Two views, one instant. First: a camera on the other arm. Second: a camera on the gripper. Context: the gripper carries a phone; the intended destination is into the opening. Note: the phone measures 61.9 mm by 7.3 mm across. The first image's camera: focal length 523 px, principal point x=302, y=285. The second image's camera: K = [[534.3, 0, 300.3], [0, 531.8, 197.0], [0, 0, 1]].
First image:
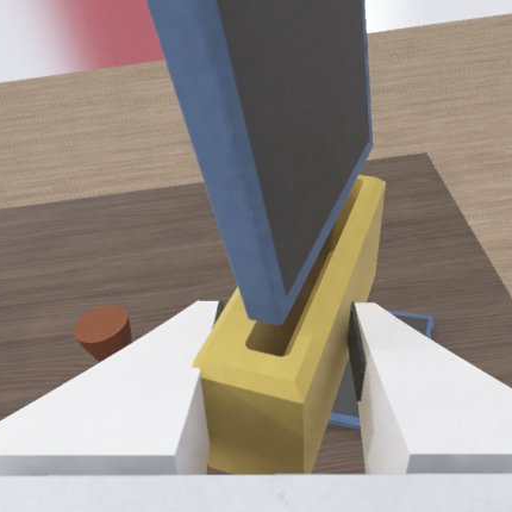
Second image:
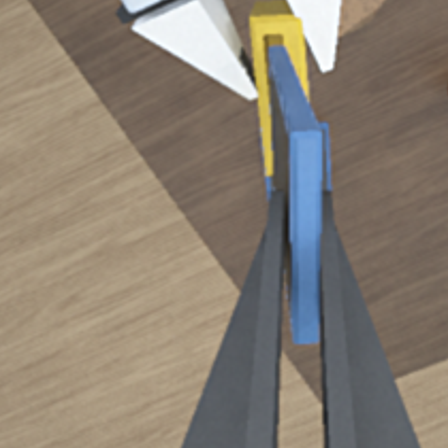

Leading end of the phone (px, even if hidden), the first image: x=321, y=222
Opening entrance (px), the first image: x=315, y=248
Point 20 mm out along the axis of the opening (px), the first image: x=316, y=166
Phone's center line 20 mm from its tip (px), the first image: x=308, y=140
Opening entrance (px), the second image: x=279, y=106
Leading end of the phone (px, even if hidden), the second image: x=278, y=118
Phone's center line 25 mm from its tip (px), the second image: x=282, y=137
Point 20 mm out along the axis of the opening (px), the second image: x=276, y=124
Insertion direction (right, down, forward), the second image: [0.01, -0.51, 0.86]
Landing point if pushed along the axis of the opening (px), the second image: x=279, y=114
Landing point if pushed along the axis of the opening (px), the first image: x=320, y=238
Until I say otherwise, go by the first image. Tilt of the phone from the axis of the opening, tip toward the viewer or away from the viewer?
Away
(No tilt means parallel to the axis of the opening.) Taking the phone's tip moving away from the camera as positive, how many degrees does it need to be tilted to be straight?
-3°
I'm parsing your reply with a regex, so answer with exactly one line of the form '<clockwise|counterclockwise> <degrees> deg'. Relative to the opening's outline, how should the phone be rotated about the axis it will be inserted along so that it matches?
counterclockwise 4 deg
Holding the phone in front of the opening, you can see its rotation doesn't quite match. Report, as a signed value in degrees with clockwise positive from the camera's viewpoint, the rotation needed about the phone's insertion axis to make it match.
-4 degrees
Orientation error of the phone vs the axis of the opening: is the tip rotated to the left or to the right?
Right
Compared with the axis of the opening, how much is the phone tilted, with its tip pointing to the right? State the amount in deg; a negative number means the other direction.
8
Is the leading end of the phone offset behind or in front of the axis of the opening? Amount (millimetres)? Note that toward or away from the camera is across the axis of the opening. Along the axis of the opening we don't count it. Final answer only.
3.4 mm behind
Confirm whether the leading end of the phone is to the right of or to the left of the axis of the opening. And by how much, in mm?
1.2 mm right
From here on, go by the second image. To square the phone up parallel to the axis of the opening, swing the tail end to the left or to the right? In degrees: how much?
6° left
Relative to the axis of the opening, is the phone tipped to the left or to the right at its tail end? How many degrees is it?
6° right
